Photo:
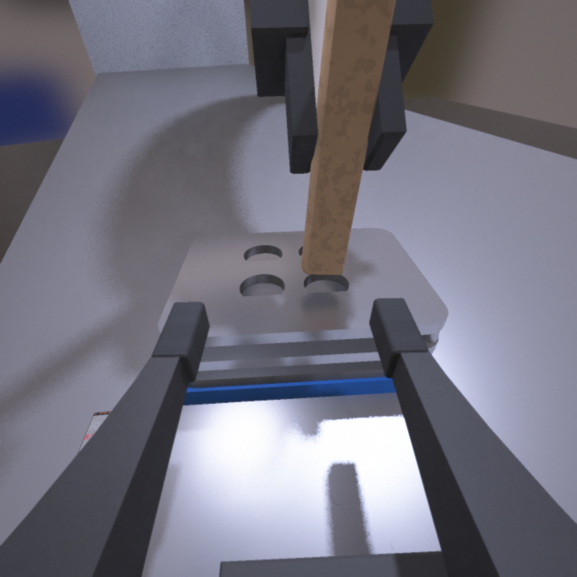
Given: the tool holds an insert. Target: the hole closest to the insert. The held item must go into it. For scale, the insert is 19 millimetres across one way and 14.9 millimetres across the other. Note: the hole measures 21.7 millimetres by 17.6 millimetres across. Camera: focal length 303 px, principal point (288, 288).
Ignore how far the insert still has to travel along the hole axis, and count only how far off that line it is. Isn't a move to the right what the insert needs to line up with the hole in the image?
Yes

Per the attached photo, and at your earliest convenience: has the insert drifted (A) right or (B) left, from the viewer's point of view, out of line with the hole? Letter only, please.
B

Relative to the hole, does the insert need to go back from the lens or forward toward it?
Back from the lens, 2.3 mm.

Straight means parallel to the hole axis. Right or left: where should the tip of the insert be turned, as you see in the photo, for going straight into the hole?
right

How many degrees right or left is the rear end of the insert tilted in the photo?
5° right.

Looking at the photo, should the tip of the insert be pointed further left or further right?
It should be pointed further right.
